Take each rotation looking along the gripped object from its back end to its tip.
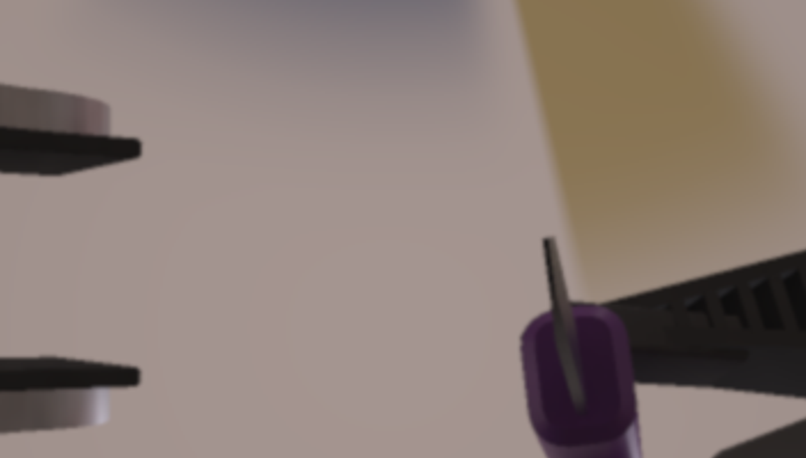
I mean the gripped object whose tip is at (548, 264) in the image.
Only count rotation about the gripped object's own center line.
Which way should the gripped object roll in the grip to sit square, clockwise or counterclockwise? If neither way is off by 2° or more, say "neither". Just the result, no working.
Clockwise

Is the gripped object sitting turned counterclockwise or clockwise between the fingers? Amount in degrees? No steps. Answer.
Counterclockwise, 6°
